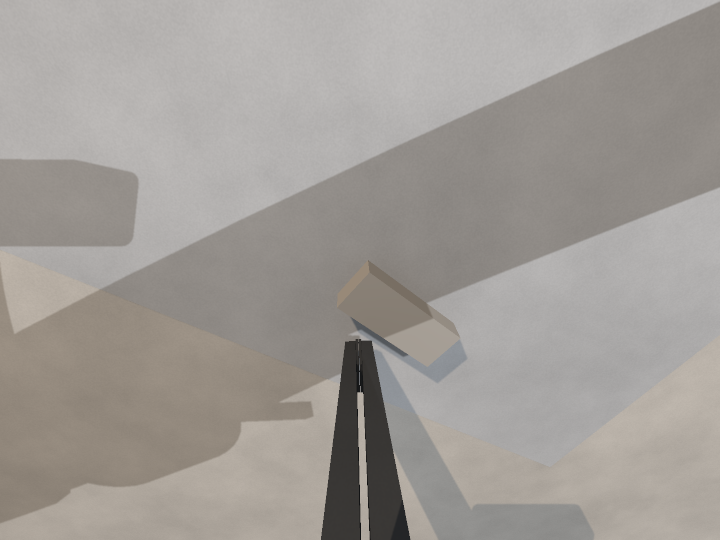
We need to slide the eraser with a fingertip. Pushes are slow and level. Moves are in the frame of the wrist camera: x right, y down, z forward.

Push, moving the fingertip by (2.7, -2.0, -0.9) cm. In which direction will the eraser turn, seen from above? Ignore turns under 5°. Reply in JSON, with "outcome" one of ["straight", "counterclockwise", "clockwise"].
{"outcome": "counterclockwise"}
